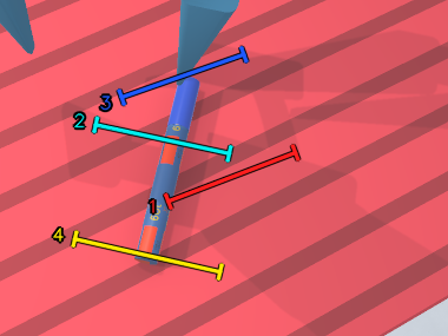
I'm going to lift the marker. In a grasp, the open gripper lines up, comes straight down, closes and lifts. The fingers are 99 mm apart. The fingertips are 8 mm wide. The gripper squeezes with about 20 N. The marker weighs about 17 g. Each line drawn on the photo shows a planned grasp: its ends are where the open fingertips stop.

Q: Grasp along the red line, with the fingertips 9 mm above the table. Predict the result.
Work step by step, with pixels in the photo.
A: Open fingertips: (168, 201) and (295, 152)
Way in: a finger hits the marker at (163, 195).
Answer: A finger hits the marker on the way in.
